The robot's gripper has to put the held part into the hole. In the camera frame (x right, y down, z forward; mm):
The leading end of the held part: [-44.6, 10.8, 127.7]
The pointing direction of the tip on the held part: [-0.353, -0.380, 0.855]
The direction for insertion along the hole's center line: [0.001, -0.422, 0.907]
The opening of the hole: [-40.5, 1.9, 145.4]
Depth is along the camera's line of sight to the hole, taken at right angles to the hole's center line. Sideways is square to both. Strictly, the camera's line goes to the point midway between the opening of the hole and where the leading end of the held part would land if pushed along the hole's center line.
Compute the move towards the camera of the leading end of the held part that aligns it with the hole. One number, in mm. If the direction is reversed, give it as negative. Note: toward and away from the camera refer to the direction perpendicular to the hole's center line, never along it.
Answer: 2.8

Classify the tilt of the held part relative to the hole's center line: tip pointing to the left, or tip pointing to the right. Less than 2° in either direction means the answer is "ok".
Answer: Left

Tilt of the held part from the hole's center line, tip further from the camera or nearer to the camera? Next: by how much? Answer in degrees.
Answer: Further, 13°

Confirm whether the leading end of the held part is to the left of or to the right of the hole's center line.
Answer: Left
